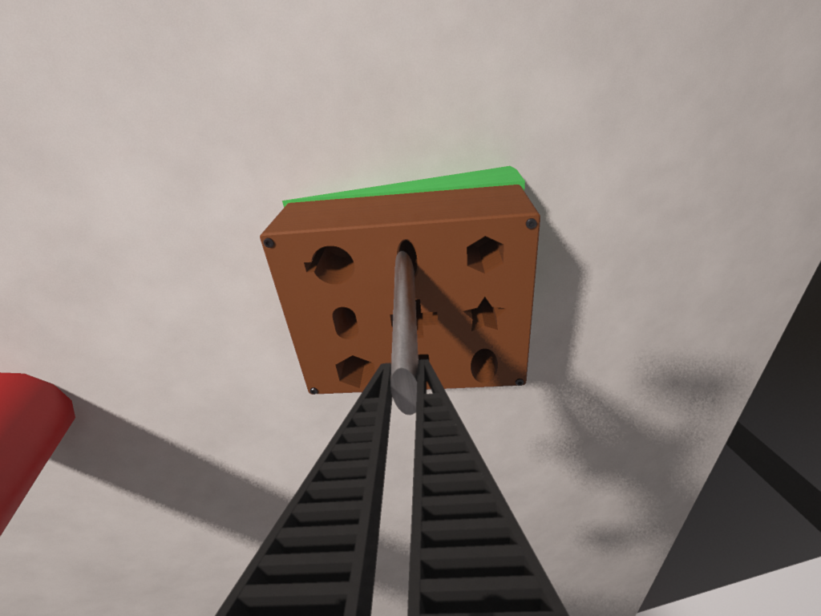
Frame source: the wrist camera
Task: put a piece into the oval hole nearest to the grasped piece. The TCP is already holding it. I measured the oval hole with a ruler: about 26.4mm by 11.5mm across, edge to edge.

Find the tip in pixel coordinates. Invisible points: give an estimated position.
[404, 270]

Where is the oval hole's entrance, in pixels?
[407, 260]

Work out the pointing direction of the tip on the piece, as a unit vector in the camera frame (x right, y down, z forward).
[-0.02, -0.54, 0.84]

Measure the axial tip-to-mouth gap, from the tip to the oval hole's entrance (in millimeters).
0 mm

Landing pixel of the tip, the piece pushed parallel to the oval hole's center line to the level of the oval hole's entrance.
[404, 270]

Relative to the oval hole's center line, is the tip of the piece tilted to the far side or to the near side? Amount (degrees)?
Far side, 0.8°

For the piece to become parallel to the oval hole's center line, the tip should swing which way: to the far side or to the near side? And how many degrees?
Near side, 0.8°

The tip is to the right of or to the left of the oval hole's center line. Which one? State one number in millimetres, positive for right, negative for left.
-1

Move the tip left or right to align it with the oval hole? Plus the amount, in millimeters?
Right, 1 mm

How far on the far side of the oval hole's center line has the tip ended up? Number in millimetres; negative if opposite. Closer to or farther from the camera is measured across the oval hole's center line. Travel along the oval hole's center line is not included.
7

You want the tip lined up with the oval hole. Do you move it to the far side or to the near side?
Near side

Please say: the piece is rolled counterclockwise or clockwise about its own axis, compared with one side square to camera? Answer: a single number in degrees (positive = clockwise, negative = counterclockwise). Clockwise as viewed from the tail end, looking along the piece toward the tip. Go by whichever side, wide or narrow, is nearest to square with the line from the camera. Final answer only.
-8.3

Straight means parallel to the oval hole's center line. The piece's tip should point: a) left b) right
b

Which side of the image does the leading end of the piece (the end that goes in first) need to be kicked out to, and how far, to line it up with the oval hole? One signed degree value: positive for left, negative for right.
-2.8°

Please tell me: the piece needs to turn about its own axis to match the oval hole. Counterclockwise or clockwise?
Clockwise

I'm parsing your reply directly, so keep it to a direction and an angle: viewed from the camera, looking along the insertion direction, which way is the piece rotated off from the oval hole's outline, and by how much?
counterclockwise 3.0°
